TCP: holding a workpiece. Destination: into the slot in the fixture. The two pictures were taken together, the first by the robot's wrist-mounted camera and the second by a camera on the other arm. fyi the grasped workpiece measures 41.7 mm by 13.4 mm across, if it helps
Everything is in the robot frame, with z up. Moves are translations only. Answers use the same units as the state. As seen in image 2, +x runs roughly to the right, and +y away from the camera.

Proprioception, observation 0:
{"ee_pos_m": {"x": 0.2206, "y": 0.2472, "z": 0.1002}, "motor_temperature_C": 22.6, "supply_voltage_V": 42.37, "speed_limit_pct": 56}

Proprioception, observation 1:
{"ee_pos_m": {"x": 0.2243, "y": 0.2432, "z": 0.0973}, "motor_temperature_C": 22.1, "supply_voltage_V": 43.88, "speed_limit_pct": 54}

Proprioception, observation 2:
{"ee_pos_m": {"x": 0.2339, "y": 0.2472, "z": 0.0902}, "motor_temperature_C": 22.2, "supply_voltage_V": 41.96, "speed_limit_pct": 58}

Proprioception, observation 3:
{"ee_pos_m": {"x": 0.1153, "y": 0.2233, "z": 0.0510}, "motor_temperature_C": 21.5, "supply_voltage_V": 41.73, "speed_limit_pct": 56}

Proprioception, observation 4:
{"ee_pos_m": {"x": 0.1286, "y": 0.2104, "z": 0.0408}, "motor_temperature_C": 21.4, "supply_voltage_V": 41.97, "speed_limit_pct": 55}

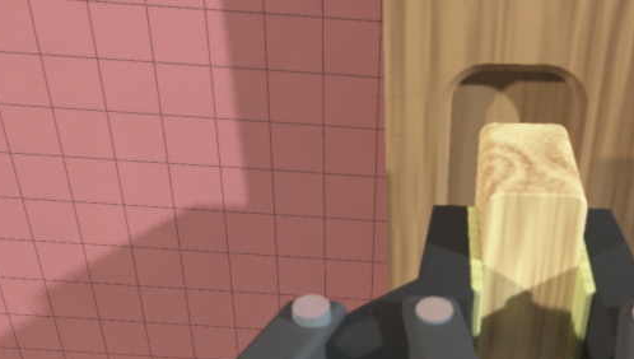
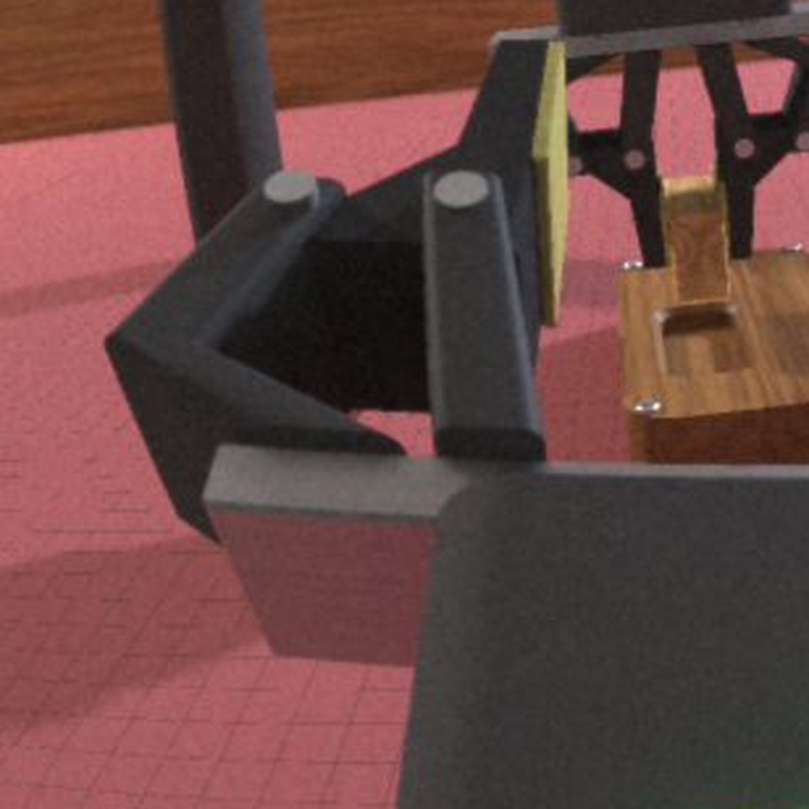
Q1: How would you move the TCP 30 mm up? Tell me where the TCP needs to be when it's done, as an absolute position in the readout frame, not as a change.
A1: {"x": 0.1286, "y": 0.2104, "z": 0.0708}
